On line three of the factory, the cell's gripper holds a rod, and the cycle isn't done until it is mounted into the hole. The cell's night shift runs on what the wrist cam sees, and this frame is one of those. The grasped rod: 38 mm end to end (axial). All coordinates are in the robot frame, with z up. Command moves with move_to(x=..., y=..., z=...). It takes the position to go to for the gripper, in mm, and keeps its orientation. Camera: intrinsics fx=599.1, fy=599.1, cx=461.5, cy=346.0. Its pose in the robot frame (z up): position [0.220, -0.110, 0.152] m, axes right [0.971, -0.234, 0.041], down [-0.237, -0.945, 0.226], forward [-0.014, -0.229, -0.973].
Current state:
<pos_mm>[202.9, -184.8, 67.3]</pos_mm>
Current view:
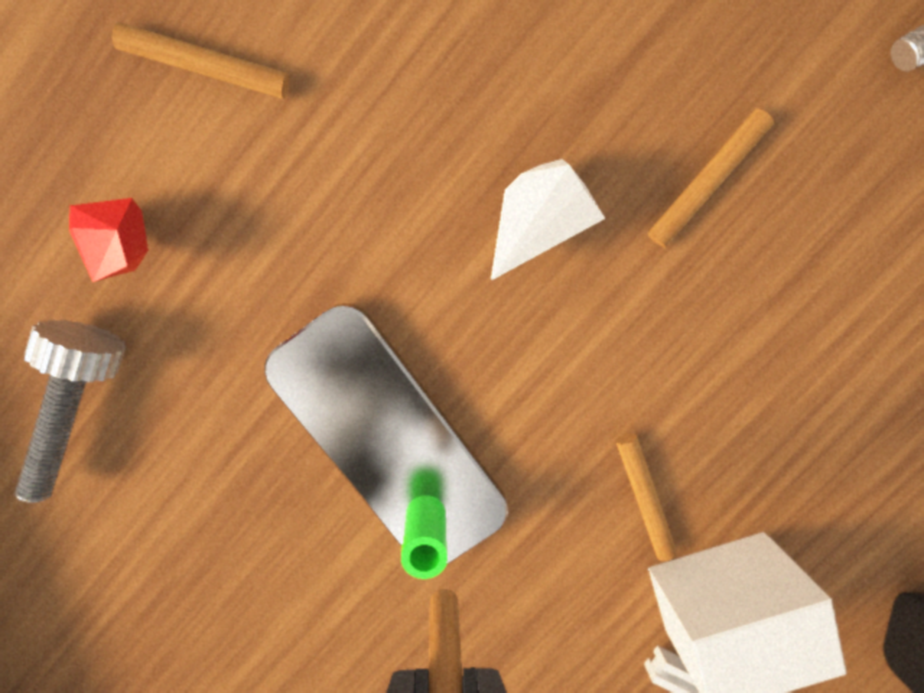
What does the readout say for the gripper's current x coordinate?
202.9 mm

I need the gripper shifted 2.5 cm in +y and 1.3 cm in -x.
move_to(x=189.9, y=-159.8, z=67.3)
